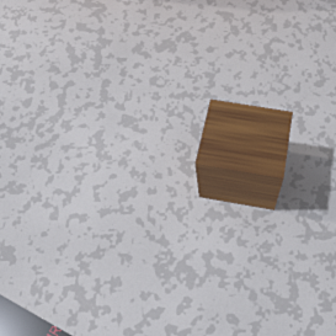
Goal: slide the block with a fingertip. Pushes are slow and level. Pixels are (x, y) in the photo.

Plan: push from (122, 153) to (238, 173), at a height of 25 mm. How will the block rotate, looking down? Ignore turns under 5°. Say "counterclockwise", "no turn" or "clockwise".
counterclockwise
